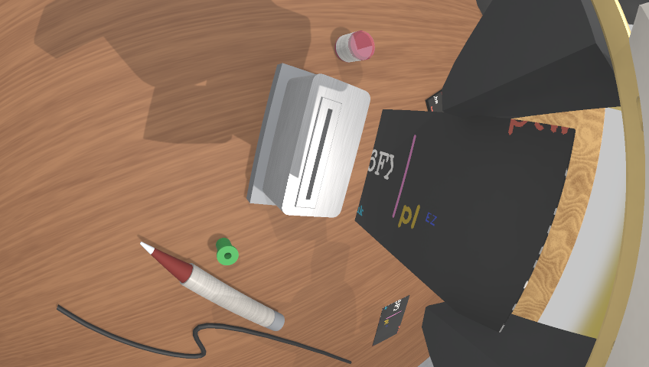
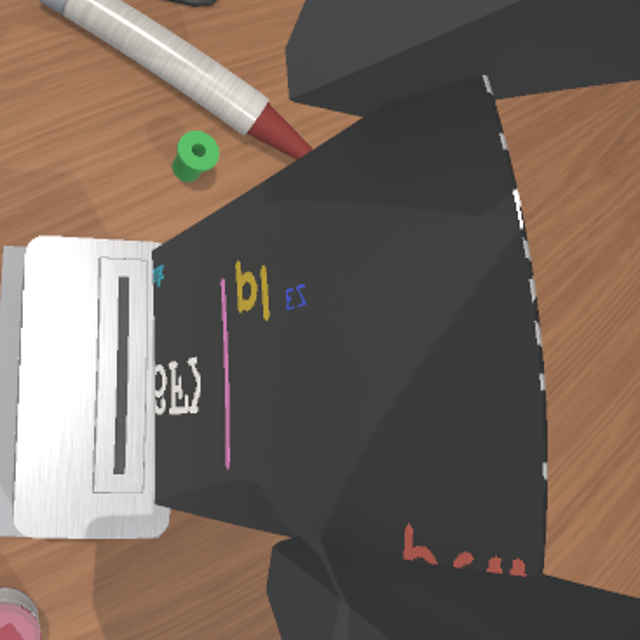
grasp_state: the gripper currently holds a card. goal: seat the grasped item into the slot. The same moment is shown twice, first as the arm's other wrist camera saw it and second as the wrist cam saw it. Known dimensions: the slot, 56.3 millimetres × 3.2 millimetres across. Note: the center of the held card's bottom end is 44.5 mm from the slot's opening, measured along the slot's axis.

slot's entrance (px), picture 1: [318, 154]
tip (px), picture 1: [369, 166]
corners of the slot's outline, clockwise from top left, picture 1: [328, 108], [332, 109], [310, 199], [305, 199]
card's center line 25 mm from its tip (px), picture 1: [399, 179]
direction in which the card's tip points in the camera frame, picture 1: [-0.32, -0.26, 0.91]
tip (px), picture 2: [156, 375]
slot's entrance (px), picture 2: [122, 374]
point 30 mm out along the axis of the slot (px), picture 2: [146, 364]
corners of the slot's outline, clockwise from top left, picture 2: [118, 276], [129, 276], [124, 474], [113, 474]
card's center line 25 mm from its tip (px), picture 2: [218, 364]
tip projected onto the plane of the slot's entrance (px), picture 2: [118, 387]
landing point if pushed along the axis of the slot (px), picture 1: [321, 149]
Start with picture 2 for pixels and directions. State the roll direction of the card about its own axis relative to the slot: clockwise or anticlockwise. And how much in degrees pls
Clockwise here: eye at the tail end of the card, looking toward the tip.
2° anticlockwise
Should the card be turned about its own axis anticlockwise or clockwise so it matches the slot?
clockwise
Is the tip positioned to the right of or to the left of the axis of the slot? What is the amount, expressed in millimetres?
1.2 mm left
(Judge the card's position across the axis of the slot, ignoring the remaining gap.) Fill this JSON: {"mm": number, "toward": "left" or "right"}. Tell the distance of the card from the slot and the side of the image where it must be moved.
{"mm": 1.2, "toward": "right"}
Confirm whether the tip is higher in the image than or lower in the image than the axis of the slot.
lower
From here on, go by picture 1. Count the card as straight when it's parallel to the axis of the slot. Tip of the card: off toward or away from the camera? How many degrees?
Away, 12°
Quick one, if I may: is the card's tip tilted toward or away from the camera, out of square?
Away
